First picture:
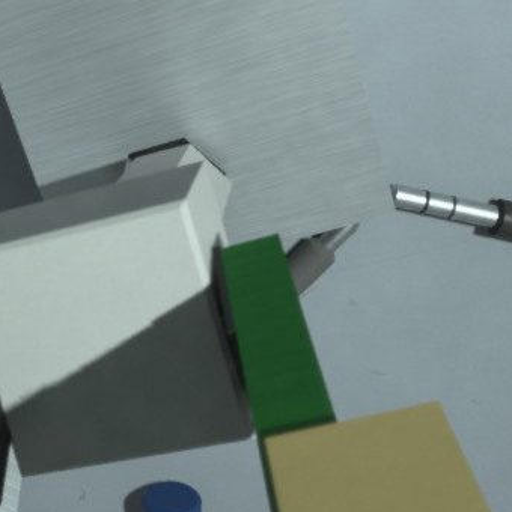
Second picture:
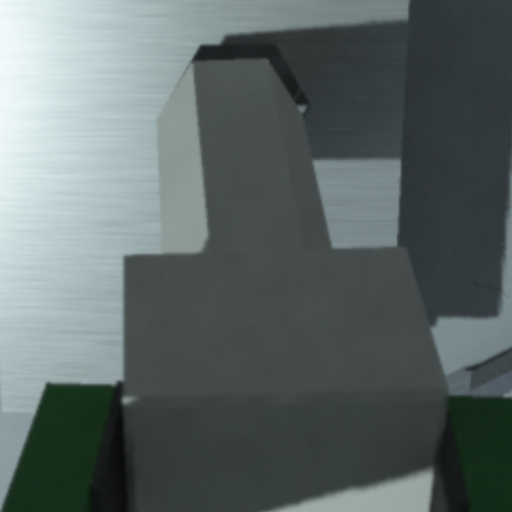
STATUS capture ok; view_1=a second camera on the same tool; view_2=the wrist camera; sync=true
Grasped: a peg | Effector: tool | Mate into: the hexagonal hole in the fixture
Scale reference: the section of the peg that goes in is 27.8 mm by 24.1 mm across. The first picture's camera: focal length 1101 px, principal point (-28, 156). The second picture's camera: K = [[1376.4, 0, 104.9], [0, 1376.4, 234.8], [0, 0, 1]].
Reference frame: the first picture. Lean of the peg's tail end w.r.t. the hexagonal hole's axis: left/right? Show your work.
Tip at (176, 197)
50 mm back along its center line: (148, 251)
If it were straight, that would be at (187, 291)
The difference has a component of 34.7 px left
At about 4.96 px/mm, that's 34.7 / 4.96 = 7.0 mm
Its tail end leans asin(7.0 / 50) = 8° that way, so its tip points right
Final answer: Left
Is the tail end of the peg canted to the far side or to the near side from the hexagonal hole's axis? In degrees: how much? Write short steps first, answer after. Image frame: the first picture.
Tip at (176, 197)
50 mm back along its center line: (148, 251)
If it were straight, that would be at (187, 291)
The difference has a component of 40.6 px to the near side
At about 4.4 px/mm, that's 40.6 / 4.4 = 9.2 mm
Its tail end leans asin(9.2 / 50) = 11° that way, so its tip points to the far side
Final answer: 11° to the near side
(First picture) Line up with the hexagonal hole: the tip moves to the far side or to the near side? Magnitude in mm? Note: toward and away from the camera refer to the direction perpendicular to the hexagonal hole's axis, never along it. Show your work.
The first picture: tip at (176, 197), hexagonal hole at (170, 189)
The second picture: tip at (229, 116), hexagonal hole at (237, 106)
Let g be the gap along the axis, d the offset away from the first picture's camera, and s the offset to the right in the first picture
s ≈ 1.3 mm
In the first picture it looks 2.1 mm out along the axis: 0.38 g + 0.92 d - 0.01 s = 2.1
In the second picture it looks 2.2 mm out along the axis: 0.28 g - 0.96 d - 0.07 s = 2.2
Solving: g = 6.6 mm, d = -0.4 mm
Final answer: 0.4 mm to the far side
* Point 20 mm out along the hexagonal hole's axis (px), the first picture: (173, 221)
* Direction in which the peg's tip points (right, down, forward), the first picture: [0.29, -0.19, 0.94]
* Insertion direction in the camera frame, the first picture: [0.13, -0.35, 0.93]
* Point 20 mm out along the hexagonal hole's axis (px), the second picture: (233, 136)
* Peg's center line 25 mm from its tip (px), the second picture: (238, 185)
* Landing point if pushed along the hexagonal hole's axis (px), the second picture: (230, 107)
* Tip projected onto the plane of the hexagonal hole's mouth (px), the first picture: (175, 186)
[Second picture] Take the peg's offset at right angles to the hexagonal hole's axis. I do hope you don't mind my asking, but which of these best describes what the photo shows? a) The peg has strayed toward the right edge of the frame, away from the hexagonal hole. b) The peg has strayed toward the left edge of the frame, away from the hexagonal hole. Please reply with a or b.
b
